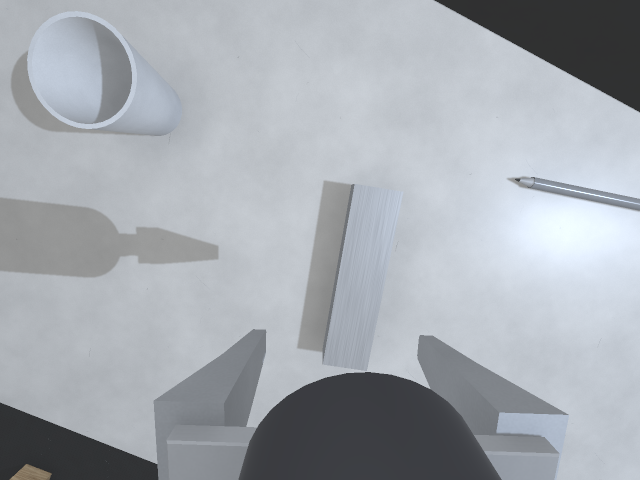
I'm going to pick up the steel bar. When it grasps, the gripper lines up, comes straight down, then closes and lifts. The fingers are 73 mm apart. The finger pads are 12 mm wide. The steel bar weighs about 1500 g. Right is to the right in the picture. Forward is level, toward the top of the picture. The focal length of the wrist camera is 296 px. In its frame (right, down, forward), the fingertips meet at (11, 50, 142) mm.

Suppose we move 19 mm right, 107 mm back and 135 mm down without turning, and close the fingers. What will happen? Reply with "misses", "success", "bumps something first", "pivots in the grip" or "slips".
misses

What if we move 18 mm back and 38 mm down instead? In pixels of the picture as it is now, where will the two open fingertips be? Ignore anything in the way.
(278, 337) and (396, 341)

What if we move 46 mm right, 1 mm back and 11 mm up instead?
(366, 354) and (530, 360)

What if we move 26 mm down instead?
(274, 317) and (403, 322)

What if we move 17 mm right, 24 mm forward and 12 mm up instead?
(299, 303) and (470, 309)
